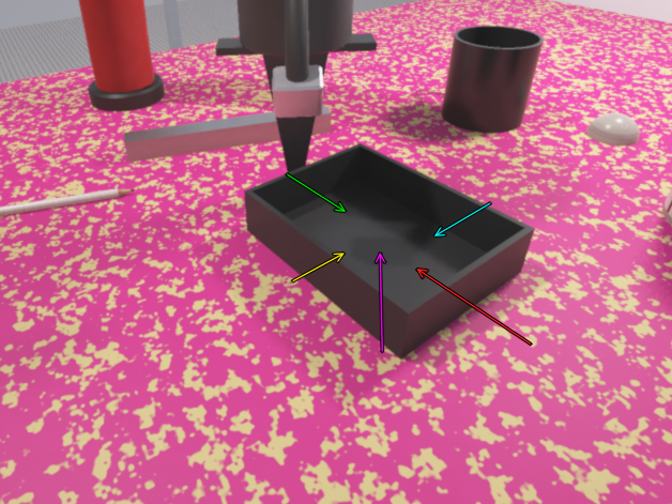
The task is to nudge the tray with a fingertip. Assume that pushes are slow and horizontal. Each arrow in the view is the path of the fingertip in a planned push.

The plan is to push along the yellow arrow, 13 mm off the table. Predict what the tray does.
It slides along with almost no turn.

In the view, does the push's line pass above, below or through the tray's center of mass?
Through it

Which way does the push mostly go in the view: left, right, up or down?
right

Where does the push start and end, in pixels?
From [292, 281] to [343, 253]
